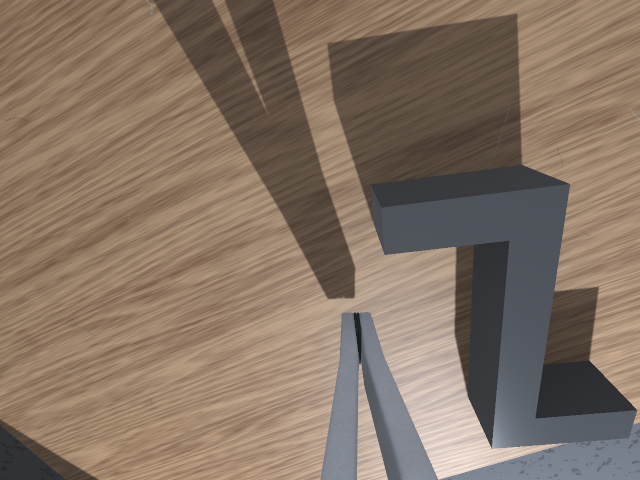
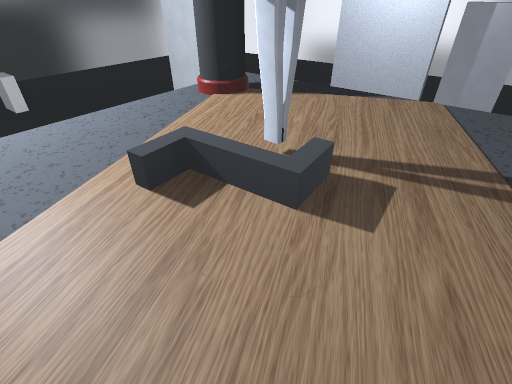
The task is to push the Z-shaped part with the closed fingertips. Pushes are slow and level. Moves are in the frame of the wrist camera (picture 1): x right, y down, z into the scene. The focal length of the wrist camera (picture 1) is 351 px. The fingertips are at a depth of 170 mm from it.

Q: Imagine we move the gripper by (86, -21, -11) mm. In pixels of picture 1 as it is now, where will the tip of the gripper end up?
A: (547, 286)

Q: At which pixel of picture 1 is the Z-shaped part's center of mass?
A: (505, 317)

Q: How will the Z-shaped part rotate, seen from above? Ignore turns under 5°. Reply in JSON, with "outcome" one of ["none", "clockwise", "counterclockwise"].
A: {"outcome": "clockwise"}

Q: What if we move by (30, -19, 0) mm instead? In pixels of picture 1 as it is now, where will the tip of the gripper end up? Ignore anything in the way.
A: (417, 289)

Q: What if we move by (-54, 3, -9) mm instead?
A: (239, 339)
